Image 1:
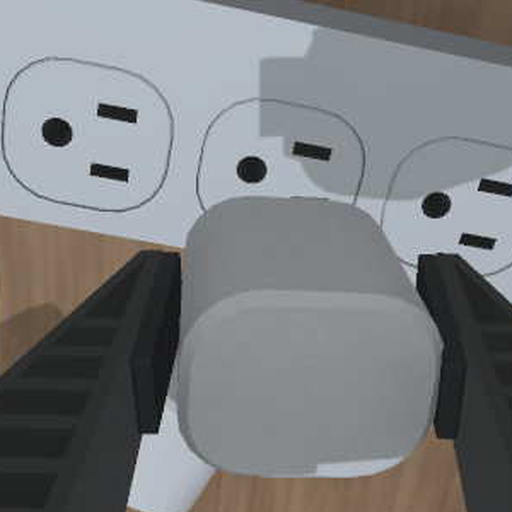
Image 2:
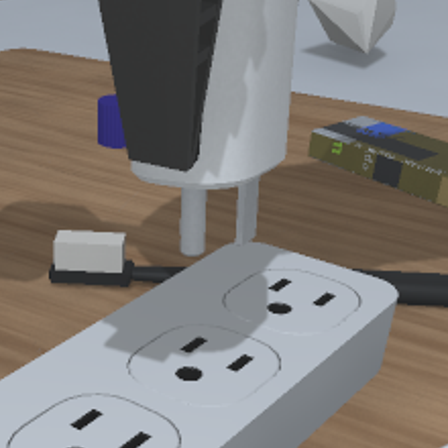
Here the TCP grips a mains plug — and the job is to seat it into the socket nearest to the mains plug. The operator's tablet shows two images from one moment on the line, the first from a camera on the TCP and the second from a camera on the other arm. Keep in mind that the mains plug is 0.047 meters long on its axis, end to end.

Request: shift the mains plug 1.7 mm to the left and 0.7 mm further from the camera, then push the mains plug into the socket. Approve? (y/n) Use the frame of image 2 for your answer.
No. That move goes the wrong way. Tilt the mains plug's rear end 3 deg to the right and 6 deg nearer to the camera, pivoting on its tip. Turn it 6 deg clockwise, as seen from its rear end. Shift the mains plug 1.7 mm to the right and 0.7 mm further from the camera. Then guide it straight in.
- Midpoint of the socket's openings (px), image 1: (280,175)
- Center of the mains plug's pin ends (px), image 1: (275,234)
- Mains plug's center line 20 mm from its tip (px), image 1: (287,287)
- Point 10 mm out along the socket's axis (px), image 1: (281,195)
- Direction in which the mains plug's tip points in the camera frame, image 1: [-0.10, -0.36, 0.93]
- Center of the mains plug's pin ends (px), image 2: (206,244)
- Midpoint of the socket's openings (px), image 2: (204,362)
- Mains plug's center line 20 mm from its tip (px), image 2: (209,142)
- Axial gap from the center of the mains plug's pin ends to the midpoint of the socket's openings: 28.5 mm
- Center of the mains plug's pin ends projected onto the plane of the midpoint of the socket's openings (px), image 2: (196,364)
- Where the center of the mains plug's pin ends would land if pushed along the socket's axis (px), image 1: (274,169)

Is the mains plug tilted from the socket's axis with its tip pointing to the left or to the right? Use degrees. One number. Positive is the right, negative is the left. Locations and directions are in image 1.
-5

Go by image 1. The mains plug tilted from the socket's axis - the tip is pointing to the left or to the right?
Left
